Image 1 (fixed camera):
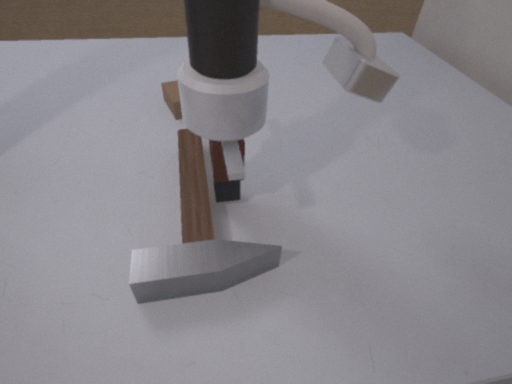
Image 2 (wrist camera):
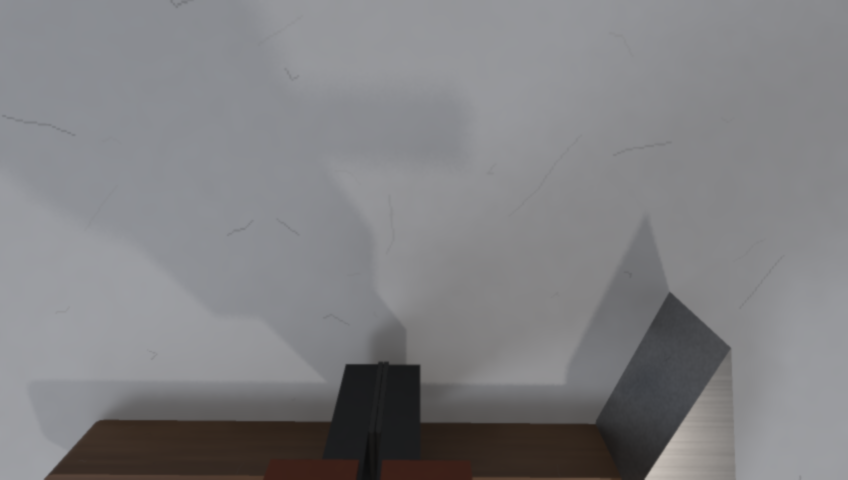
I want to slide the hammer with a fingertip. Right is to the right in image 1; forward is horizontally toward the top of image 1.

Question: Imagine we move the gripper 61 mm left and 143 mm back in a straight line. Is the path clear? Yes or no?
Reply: No
